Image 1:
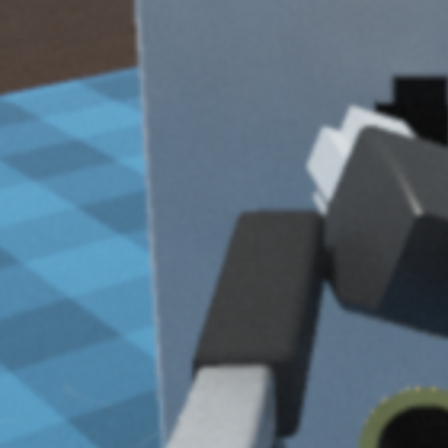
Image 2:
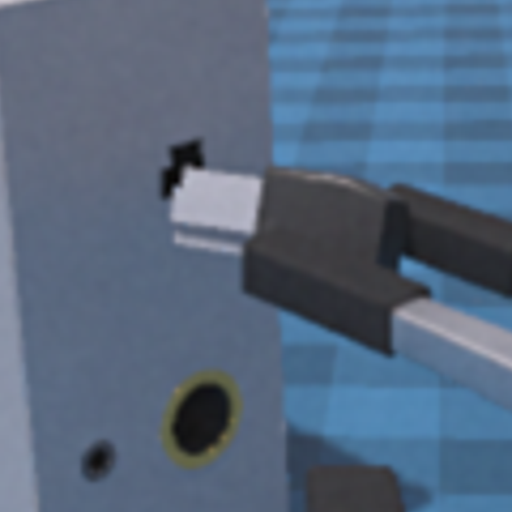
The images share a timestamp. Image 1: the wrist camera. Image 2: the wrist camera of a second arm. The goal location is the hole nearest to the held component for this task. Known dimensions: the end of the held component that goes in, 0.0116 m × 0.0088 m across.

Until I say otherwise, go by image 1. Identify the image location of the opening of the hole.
(421, 123)

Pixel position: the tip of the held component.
(357, 159)

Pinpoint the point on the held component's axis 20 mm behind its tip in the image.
(401, 221)

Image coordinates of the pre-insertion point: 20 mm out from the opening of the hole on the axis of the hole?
(404, 181)

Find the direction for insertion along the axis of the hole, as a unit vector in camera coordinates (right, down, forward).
[0.08, -0.20, 0.98]

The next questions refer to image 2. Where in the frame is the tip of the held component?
(189, 207)

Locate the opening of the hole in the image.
(187, 176)

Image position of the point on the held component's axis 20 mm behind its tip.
(303, 224)

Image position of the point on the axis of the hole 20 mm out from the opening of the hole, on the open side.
(268, 203)

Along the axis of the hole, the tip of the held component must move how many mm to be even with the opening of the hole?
8.8 mm

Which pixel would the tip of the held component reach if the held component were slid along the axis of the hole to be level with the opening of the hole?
(156, 195)

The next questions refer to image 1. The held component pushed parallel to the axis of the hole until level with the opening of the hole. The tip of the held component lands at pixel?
(367, 135)

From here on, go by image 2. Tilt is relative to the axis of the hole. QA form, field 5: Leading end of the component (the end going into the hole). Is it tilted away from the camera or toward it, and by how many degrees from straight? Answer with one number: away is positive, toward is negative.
-18°

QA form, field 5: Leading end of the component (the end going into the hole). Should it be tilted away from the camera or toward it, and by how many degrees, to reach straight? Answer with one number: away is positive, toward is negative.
18°

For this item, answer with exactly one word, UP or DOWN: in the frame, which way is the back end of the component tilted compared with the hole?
UP

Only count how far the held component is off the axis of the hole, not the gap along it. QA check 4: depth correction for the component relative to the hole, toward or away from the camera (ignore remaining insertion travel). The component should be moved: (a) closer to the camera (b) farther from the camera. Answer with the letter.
b

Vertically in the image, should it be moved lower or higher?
Higher

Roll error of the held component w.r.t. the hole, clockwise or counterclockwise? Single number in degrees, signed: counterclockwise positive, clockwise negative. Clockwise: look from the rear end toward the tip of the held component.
-24

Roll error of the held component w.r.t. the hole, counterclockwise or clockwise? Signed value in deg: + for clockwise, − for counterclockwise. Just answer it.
24
